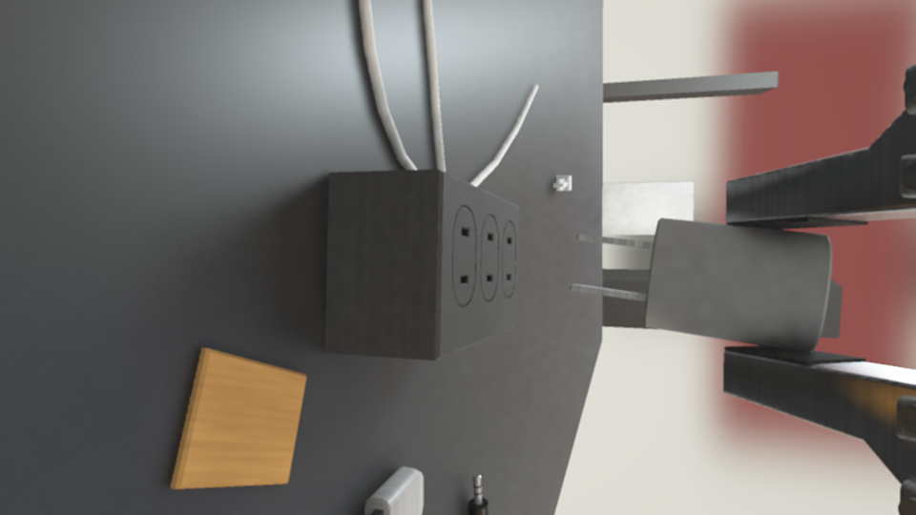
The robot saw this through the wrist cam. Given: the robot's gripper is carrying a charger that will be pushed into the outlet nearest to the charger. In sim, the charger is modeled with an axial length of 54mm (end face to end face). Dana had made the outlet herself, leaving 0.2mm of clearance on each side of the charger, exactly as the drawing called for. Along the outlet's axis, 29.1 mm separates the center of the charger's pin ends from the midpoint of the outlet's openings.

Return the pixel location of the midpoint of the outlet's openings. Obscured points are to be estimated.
(465, 256)
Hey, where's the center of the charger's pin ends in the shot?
(575, 262)
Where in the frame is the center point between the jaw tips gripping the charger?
(752, 286)
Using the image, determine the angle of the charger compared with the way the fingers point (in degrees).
50
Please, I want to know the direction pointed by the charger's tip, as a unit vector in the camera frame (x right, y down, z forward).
[-0.93, -0.13, 0.34]
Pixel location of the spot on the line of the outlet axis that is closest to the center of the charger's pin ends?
(575, 258)
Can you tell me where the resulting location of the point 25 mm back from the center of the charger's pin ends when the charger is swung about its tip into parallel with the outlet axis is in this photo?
(680, 264)
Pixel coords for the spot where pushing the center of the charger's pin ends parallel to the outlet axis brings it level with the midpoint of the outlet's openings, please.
(465, 260)
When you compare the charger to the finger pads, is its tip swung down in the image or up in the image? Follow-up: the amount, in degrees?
6° up
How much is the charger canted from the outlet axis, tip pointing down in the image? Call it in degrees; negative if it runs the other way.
-6
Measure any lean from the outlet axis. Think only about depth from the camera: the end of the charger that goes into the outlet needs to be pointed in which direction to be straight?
Toward the camera
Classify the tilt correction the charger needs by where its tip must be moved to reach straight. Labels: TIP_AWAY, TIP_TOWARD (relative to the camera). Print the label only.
TIP_TOWARD
